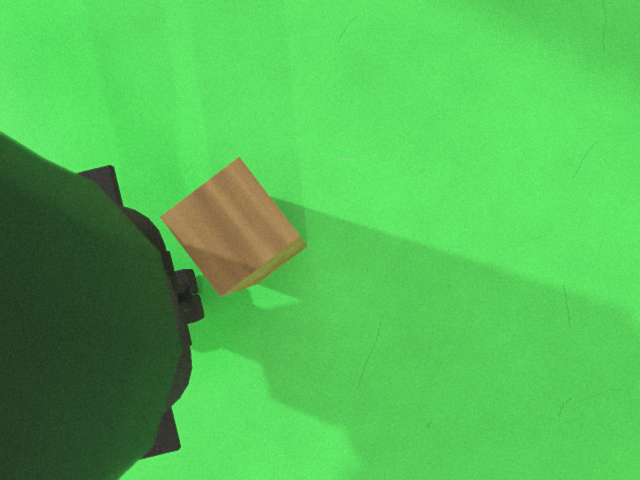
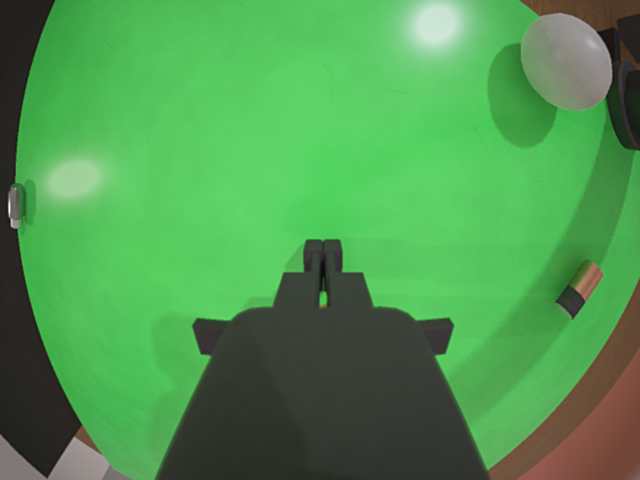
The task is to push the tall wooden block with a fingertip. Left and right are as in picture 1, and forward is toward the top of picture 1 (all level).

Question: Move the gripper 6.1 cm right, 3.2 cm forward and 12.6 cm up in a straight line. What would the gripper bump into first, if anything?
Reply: The tall wooden block
